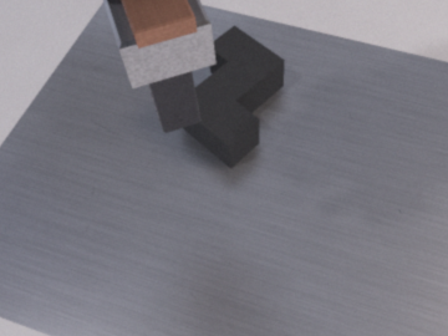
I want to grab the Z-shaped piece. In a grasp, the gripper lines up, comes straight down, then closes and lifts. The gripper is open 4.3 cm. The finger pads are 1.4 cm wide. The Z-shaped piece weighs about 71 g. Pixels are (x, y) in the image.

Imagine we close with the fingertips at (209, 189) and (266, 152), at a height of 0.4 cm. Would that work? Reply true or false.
false
